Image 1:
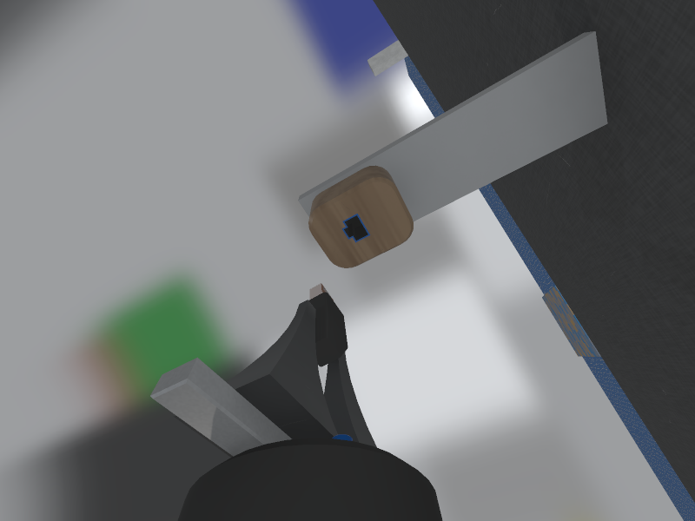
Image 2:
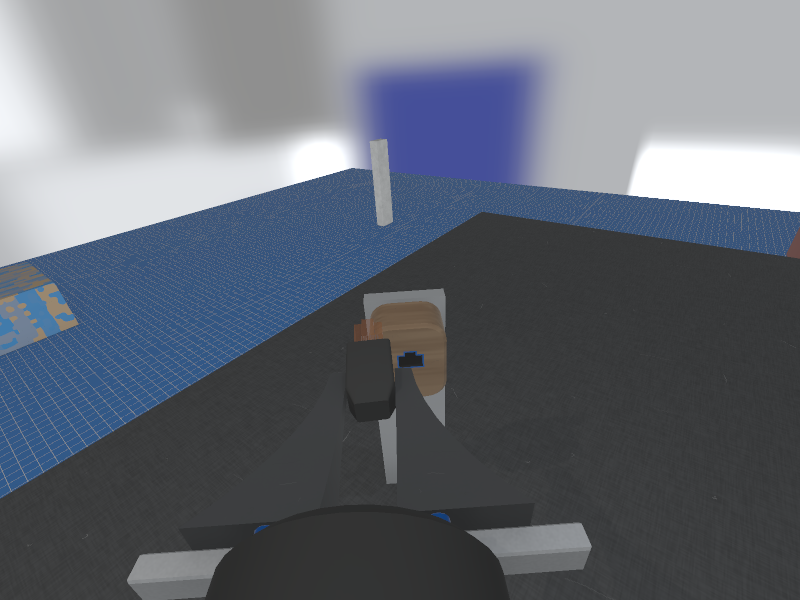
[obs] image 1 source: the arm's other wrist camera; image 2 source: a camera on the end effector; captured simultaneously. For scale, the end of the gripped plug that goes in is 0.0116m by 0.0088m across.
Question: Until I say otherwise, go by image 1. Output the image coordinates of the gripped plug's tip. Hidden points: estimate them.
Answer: [321, 294]
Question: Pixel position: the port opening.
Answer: [356, 228]
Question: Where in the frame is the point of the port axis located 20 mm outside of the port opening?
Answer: [358, 247]
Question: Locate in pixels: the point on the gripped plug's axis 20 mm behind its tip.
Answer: [322, 317]
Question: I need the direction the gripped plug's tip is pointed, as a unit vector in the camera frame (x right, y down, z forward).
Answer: [-0.09, -0.42, 0.90]
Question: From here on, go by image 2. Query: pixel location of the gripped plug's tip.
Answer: [368, 328]
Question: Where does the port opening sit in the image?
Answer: [410, 361]
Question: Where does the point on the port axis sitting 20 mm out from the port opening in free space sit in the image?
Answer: [413, 389]
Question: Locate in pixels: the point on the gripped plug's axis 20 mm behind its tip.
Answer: [370, 361]
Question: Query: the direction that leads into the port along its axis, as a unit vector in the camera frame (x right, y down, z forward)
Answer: [-0.04, -0.51, 0.86]
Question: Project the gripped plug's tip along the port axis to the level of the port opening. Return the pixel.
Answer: [369, 312]
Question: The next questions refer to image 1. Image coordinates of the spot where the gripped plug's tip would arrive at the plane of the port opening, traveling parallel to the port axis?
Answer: [322, 279]
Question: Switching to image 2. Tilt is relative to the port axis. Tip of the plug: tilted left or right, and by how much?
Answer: Left by 4°
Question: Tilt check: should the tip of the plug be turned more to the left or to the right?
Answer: right
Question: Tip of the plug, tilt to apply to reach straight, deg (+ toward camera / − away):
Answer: -5°
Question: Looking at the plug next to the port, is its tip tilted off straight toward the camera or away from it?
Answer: Its tip is tilted off toward the camera.
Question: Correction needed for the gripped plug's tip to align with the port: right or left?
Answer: Right
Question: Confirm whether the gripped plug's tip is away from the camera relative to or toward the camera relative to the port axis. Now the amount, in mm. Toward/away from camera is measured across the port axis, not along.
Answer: 29.2 mm toward
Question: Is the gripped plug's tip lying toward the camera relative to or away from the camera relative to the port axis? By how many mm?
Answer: 29.2 mm toward
